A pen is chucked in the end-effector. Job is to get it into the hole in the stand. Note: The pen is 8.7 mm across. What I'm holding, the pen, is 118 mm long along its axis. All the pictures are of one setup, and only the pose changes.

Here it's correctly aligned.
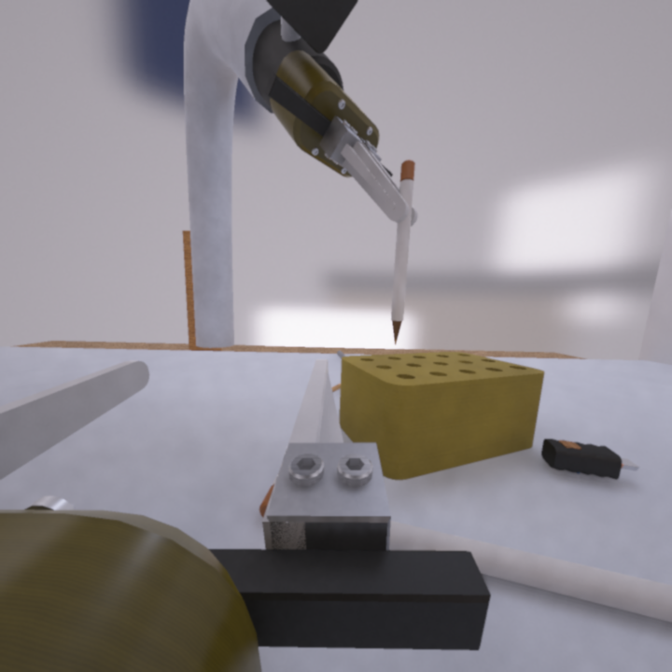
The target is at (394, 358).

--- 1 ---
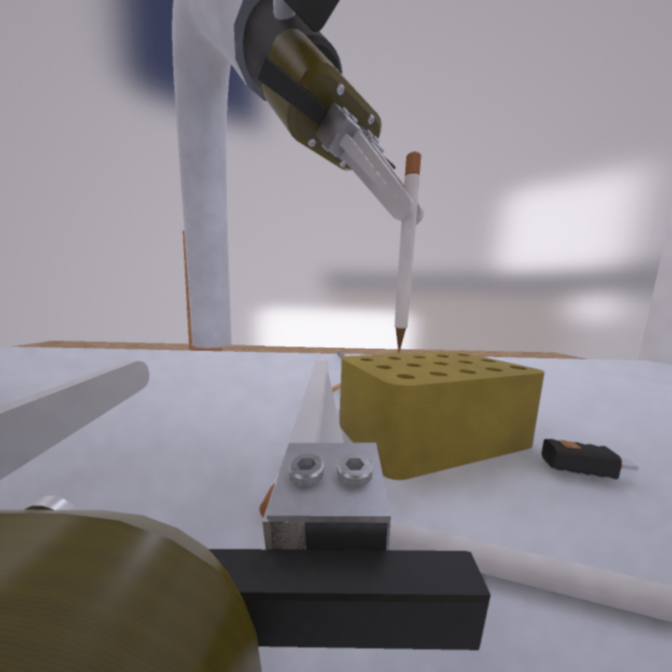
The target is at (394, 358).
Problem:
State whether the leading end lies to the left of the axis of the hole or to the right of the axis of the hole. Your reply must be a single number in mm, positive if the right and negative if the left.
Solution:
3

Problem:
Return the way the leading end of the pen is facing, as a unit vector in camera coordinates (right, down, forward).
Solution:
[-0.03, 0.98, 0.18]

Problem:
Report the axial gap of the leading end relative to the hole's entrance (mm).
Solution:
6 mm

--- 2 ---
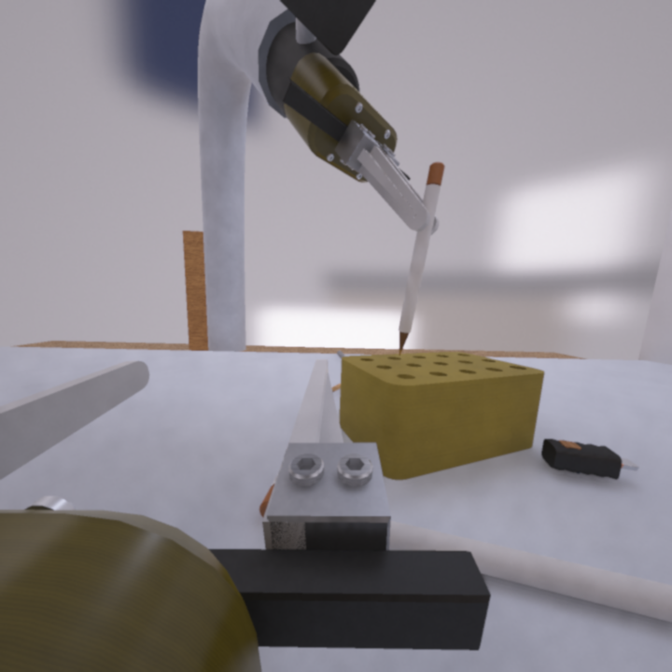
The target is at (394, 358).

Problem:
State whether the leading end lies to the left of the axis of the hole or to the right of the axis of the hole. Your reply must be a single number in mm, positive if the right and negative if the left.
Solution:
3

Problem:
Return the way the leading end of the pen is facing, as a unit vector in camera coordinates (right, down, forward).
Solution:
[-0.13, 0.96, 0.26]

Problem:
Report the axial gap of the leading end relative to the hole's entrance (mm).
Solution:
3 mm

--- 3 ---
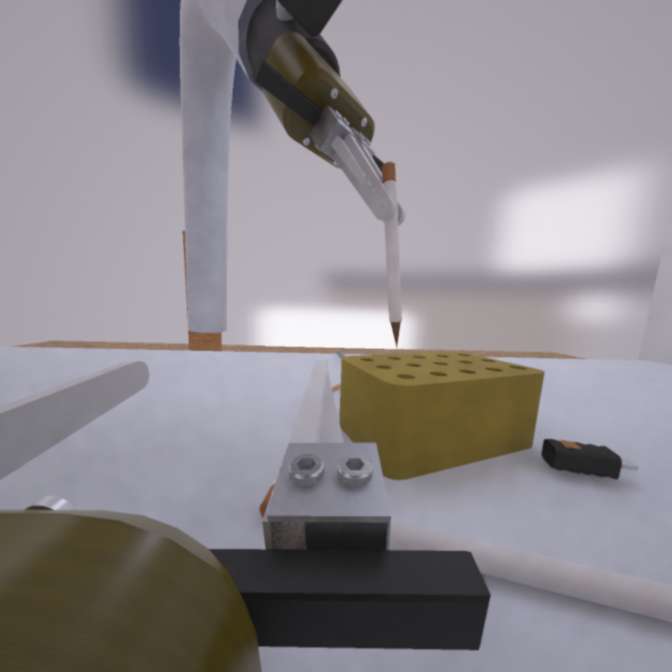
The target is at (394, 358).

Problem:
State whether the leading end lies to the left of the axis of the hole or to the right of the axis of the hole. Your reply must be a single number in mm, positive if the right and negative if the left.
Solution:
1

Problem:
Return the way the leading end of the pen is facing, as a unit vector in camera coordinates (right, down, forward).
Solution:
[0.06, 1.00, 0.07]

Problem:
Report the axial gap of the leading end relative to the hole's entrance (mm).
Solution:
9 mm

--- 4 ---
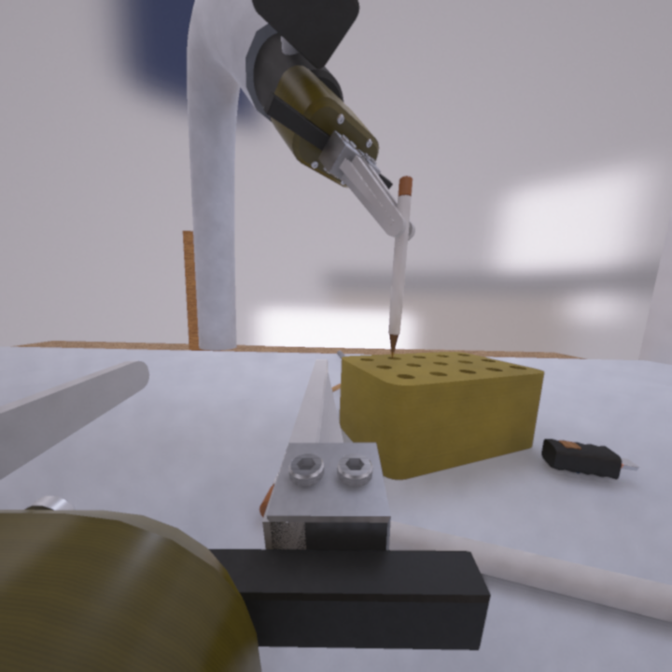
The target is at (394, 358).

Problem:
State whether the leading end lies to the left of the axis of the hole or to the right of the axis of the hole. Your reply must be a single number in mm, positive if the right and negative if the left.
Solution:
-1

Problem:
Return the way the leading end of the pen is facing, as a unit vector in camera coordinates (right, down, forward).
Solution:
[-0.04, 0.99, 0.17]

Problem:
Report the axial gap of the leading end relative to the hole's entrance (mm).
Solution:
0 mm

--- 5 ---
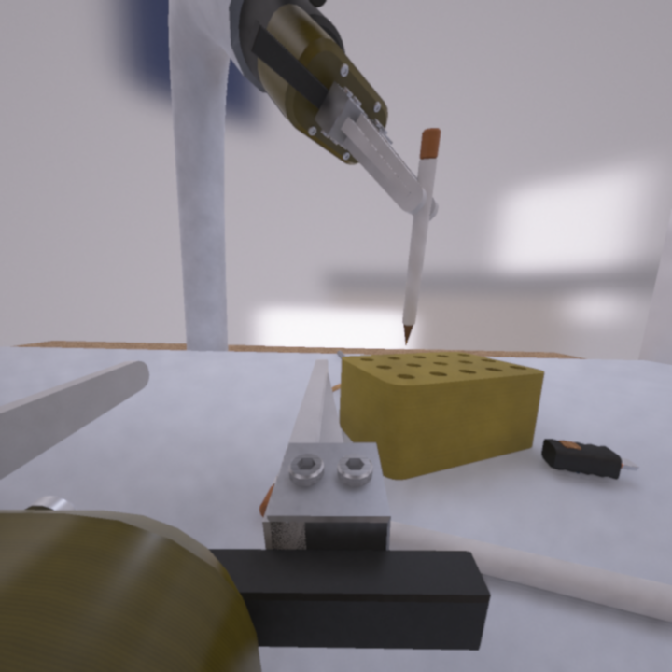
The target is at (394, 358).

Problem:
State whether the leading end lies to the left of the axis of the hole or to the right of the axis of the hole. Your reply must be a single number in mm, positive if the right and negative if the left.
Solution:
7

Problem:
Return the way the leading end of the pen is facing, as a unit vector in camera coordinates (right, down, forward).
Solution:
[0.03, 0.86, 0.51]

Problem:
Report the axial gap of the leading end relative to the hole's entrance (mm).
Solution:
10 mm

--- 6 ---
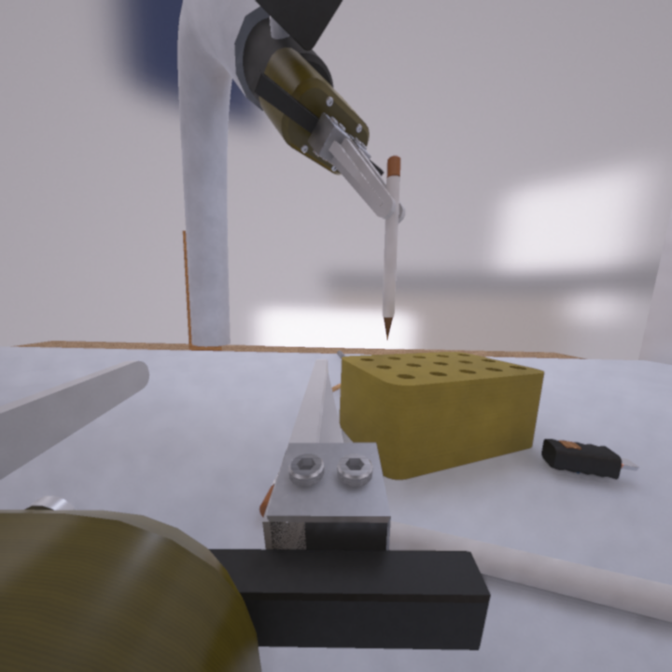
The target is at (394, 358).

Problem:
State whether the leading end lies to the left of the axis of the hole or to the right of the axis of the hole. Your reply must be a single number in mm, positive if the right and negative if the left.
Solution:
-6

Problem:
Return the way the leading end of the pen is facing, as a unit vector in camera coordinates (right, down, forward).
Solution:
[0.00, 0.98, 0.21]

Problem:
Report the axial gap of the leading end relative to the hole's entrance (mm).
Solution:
12 mm
